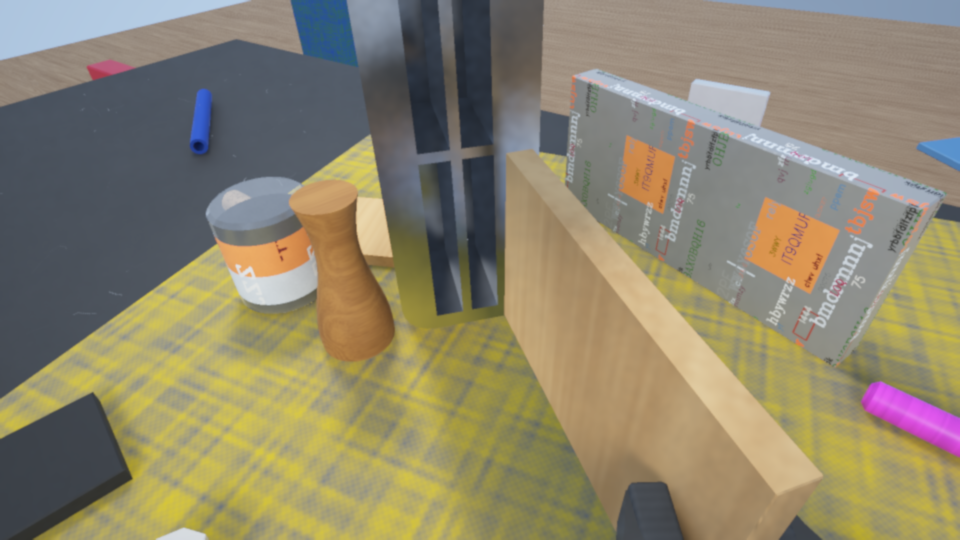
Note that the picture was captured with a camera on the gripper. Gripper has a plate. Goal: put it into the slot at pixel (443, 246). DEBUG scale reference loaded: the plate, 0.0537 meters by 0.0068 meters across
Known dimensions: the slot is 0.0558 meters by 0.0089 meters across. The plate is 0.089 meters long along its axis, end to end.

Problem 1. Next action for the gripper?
Swing the plate's back end 5 deg left, pivoting on its leading end. Move the plate 20 mm left and 5 mm away from the camera. Then guide it straight in.
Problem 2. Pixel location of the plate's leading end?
(516, 240)
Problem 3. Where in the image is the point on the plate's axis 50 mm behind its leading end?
(605, 378)
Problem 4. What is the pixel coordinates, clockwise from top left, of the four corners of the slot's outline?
(418, 165), (450, 160), (463, 311), (436, 316)
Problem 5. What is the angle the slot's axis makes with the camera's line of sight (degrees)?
37 deg
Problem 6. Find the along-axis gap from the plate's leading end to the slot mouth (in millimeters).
15 mm
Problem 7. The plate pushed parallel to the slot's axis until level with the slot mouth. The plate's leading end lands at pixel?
(502, 210)
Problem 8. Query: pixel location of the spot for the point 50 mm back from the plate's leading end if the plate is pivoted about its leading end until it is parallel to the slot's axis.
(584, 382)
